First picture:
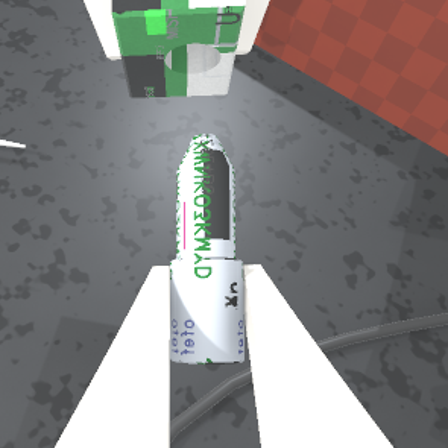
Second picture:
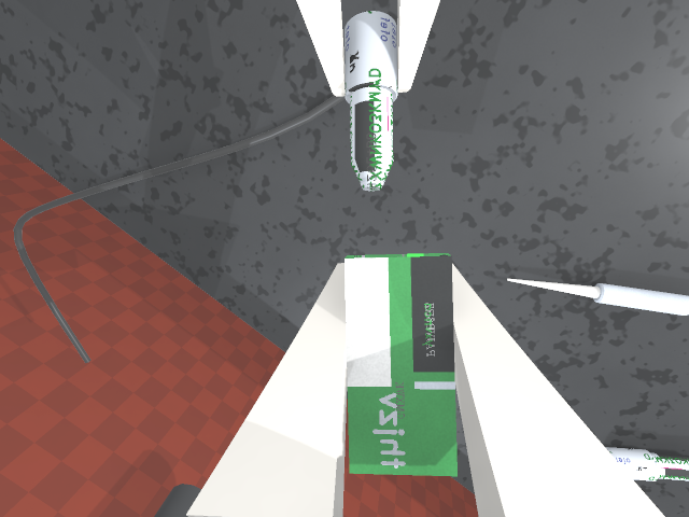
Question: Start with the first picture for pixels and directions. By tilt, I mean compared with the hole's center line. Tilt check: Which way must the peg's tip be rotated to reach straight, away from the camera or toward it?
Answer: The tip must be rotated 2° away from the camera.
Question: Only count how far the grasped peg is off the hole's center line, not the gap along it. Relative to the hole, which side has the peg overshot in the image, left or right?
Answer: Right
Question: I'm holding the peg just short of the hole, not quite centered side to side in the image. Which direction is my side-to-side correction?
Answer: Leftward.
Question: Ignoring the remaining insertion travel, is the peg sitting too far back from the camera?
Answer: No.
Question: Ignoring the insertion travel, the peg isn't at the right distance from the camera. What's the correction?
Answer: Move it farther from the camera.
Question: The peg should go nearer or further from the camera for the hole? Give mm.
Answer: Further, 1 mm.
